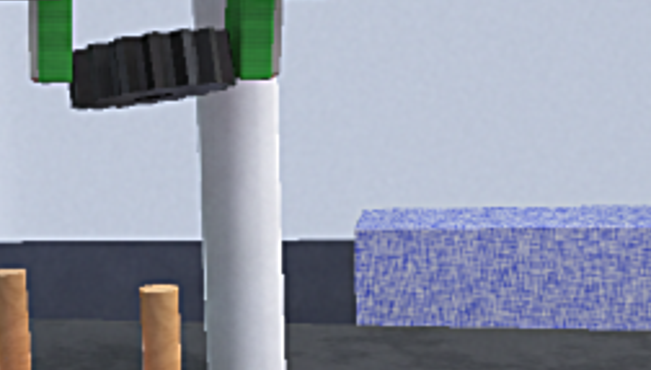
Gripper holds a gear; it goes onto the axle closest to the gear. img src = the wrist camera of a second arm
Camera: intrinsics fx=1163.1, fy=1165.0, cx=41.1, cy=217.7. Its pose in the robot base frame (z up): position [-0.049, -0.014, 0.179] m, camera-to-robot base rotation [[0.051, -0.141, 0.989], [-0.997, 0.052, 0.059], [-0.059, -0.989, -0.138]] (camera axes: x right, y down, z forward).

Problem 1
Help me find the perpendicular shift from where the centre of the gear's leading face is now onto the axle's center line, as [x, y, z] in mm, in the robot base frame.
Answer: [0.8, 1.1, 0.0]
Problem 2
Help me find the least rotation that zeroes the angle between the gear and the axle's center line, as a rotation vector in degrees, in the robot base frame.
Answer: [5, -8, 0]
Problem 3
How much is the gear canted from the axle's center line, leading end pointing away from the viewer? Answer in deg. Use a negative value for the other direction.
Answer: -8
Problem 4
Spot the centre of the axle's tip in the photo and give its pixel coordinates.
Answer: (158, 288)
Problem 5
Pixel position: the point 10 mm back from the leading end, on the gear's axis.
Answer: (149, 62)
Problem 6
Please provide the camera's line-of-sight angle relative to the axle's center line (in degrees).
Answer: 78°
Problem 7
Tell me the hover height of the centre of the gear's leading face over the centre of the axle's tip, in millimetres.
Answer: 55.7 mm
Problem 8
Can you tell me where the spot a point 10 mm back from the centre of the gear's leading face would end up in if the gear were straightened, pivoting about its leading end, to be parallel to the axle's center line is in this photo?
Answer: (152, 61)
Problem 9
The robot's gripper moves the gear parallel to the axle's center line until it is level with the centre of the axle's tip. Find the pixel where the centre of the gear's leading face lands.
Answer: (162, 288)
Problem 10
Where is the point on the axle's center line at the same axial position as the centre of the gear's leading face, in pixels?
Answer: (149, 97)
